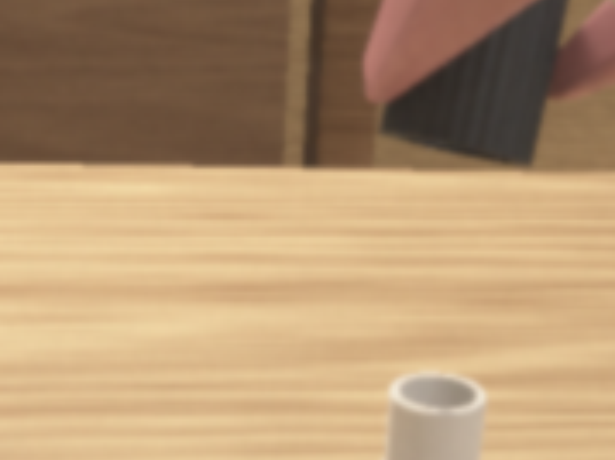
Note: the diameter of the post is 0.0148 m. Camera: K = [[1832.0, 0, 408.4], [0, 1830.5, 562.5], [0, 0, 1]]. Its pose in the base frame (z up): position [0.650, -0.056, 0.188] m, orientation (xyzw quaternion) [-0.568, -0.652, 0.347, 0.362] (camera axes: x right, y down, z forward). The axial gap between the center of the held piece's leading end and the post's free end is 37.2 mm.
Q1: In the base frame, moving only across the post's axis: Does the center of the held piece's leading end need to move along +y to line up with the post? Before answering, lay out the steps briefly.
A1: Move right ≈ 0.8 mm, along [-0.04, 1.00, 0.00]
Move farther from the camera ≈ -0.2 mm, along [-1.00, -0.04, 0.00]
y: 0.8 × 1.0 + -0.2 × -0.04 = 0.8 mm
Answer: Yes
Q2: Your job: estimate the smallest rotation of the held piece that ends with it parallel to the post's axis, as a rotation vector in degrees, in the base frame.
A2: [6, 21, 0]
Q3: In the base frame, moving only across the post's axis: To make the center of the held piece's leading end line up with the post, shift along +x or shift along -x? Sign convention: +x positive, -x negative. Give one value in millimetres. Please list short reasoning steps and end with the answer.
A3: Move right ≈ 0.8 mm, along [-0.04, 1.00, 0.00]
Move farther from the camera ≈ -0.2 mm, along [-1.00, -0.04, 0.00]
x: 0.8 × -0.04 + -0.2 × -1.0 = 0.2 mm
Answer: 0.2
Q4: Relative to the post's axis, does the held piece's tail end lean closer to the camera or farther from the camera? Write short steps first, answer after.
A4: If it were straight, the held piece would be seen about 73° from end-on
It's seen about 94° from end-on
Its tail end leans 94 - 73 = 21° farther from the camera, so its lower end points closer to the camera
Answer: Farther
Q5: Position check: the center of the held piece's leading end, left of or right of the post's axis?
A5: Left
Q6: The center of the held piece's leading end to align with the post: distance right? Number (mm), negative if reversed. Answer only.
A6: 0.8
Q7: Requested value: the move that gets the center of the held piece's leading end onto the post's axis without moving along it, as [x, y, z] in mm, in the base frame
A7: [0.1, 0.8, 0.0]
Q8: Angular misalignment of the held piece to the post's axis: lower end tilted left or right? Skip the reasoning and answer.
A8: Left
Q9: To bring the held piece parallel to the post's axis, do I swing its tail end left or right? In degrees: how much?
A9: 7° left
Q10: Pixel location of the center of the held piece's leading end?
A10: (455, 149)
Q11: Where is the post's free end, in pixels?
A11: (438, 392)
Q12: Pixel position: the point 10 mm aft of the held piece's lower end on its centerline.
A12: (470, 77)
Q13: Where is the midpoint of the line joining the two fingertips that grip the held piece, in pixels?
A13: (466, 81)
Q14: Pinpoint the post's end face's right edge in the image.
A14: (487, 396)
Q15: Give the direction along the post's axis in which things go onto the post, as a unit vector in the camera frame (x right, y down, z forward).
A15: [-0.08, 0.86, 0.50]
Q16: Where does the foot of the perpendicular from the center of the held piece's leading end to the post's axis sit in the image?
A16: (460, 150)
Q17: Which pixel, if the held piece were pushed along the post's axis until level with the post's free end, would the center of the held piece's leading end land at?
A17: (433, 391)
